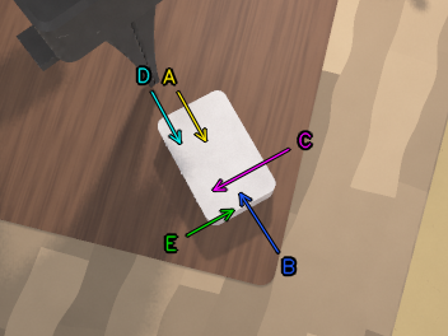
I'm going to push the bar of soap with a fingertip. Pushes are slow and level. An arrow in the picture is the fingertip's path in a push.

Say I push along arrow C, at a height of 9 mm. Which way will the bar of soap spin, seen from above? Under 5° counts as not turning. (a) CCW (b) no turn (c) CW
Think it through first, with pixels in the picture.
The push goes from (288, 149) to (214, 190).
In the picture, it goes mostly left.
The center of mass is at (216, 158).
The push's line passes below the center of mass.
Pushing left, below the center of mass, turns it clockwise.
Answer: c
